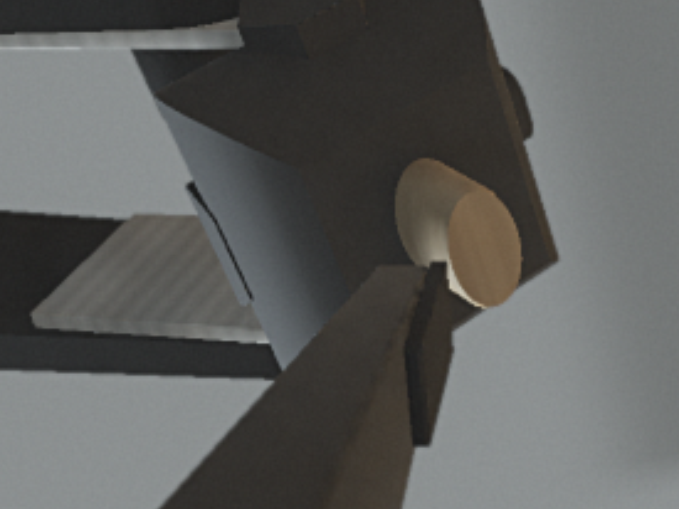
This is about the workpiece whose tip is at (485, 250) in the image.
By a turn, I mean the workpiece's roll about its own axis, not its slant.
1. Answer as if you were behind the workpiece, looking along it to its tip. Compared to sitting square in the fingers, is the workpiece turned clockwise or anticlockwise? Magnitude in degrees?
5.9° clockwise
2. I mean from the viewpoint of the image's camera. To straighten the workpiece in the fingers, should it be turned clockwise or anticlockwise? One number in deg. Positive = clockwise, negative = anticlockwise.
5.9
